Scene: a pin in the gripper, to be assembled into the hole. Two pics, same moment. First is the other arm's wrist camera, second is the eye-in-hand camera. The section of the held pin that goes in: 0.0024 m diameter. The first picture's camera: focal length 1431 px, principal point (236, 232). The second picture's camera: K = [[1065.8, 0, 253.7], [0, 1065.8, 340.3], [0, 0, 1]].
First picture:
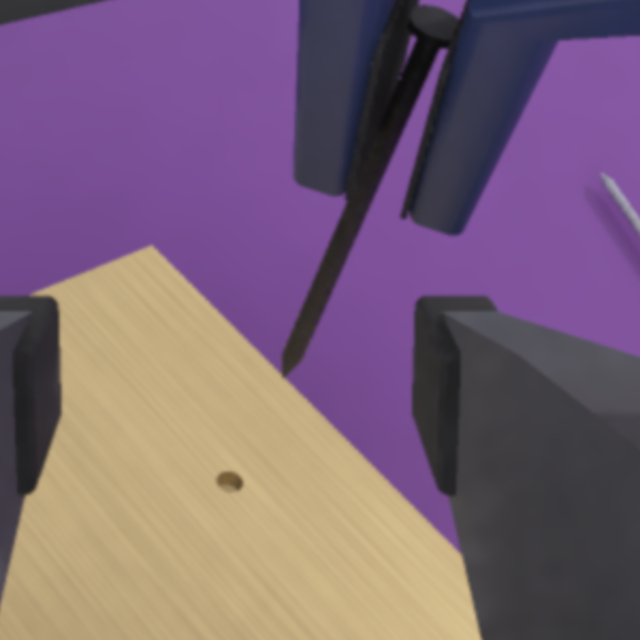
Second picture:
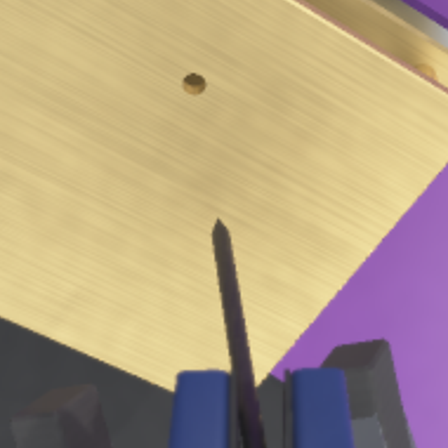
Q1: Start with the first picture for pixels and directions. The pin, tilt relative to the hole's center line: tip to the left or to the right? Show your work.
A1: Tip at (283, 377)
30 mm back along its center line: (370, 176)
If it were straight, that would be at (337, 167)
The difference has a component of 33.8 px to the right
At about 10.28 px/mm, that's 33.8 / 10.28 = 3.3 mm
Its back end leans asin(3.3 / 30) = 6° that way, so its tip points to the left
=> left
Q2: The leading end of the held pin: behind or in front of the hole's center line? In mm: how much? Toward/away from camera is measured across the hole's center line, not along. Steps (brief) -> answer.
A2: The first picture: tip at (283, 377), hole at (229, 481)
The second picture: tip at (218, 219), hole at (194, 84)
Let g be the gap along the axis, d the offset away from the first picture's camera, and s the offset to the right in the first picture
s ≈ 3.1 mm
In the first picture it looks 12.5 mm out along the axis: 0.64 g + 0.77 d - 0.01 s = 12.5
In the second picture it looks 16.7 mm out along the axis: 0.46 g - 0.86 d - 0.22 s = 16.7
Solving: g = 26.7 mm, d = -5.9 mm
=> in front, 5.9 mm
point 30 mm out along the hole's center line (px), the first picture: (270, 313)
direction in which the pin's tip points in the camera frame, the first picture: [-0.26, 0.72, 0.65]
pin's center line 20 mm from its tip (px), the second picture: (233, 313)
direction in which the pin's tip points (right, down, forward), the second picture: [-0.11, -0.63, 0.77]
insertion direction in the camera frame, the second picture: [-0.01, -0.65, 0.76]
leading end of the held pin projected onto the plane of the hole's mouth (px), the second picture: (221, 118)
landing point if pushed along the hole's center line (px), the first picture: (244, 524)
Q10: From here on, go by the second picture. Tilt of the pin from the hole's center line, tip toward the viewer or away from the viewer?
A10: away
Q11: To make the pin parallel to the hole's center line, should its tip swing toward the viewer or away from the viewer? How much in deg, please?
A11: toward, 2°
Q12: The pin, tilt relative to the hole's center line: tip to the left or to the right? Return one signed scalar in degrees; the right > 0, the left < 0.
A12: -6
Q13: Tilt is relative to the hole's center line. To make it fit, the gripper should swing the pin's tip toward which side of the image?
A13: Right
